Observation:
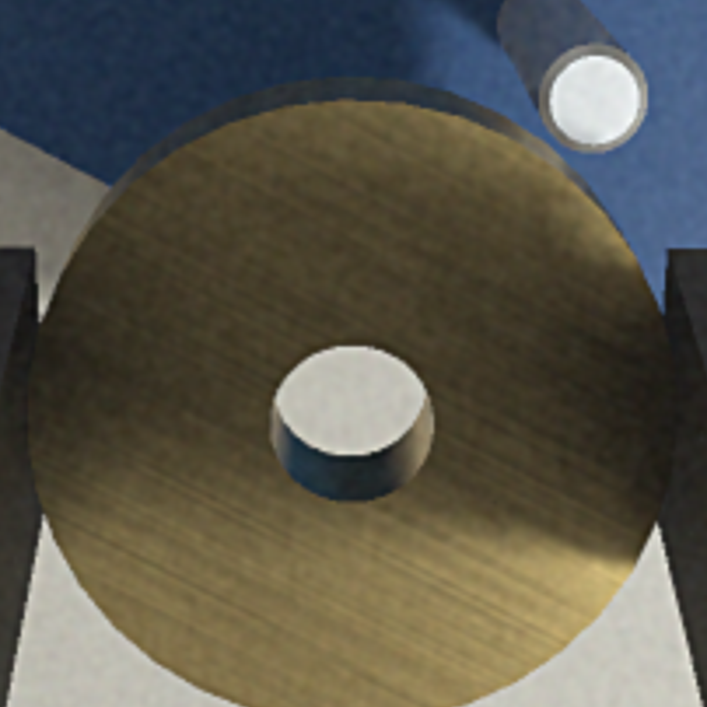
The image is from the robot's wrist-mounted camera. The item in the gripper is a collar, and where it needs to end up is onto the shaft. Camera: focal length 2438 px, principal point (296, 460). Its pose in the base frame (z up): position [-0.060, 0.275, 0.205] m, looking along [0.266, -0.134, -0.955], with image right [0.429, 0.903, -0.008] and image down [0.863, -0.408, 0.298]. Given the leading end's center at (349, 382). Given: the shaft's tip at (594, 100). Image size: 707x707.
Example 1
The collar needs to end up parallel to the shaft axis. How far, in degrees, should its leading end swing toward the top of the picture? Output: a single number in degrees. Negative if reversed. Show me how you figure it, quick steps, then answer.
Leading end at (349, 382)
10 mm back along its center line: (351, 424)
If it were straight, that would be at (351, 424)
The difference has a component of 0.0 px toward the top of the picture
At about 15.25 px/mm, that's 0.0 / 15.25 = 0.0 mm
Its tail end leans asin(0.0 / 10) = 0° that way
=> 0

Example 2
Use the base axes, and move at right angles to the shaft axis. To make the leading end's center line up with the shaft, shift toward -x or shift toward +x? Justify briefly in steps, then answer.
Move to the right ≈ 16.4 mm, along [0.43, 0.90, 0.00]
Move toward the bottom of the picture ≈ -17.9 mm, along [0.90, -0.43, 0.00]
x: 16.4 × 0.43 + -17.9 × 0.9 = -9.1 mm
=> -x

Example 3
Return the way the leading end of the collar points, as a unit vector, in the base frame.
[0.00, 0.00, -1.00]

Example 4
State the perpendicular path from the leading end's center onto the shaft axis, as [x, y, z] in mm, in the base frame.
[-9.1, 22.5, 0.0]

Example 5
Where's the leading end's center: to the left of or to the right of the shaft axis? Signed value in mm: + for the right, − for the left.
-16.4

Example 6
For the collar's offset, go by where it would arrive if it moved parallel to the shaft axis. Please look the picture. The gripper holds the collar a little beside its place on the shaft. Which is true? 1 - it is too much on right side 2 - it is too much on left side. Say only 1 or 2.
2

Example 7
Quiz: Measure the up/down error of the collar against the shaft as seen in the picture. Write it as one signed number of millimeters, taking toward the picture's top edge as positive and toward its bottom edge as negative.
-17.9 mm

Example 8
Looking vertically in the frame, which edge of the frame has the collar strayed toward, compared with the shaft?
The bottom edge

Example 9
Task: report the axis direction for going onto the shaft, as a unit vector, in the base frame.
[0.00, 0.00, -1.00]

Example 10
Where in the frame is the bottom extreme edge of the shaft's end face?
(593, 144)

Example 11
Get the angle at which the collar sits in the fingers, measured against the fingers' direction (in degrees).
11°

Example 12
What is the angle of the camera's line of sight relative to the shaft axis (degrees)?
11°

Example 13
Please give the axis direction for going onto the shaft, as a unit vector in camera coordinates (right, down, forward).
[0.01, -0.30, 0.95]

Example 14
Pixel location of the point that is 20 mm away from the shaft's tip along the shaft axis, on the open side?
(631, 153)

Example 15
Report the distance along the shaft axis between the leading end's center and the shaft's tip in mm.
Hard to tell from nearly end-on: probably 0 to 10 mm. A side view would help.

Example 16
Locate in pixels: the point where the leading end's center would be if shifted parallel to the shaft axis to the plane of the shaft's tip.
(348, 358)
